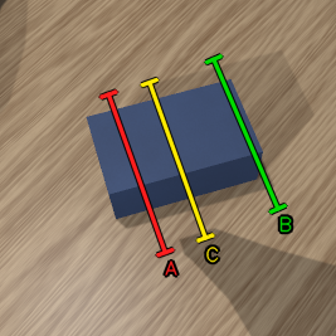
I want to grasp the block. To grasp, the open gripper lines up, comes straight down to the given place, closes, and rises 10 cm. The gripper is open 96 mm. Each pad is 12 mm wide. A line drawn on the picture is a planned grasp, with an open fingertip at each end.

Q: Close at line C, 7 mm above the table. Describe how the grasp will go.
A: It's held firmly, and lifts cleanly.
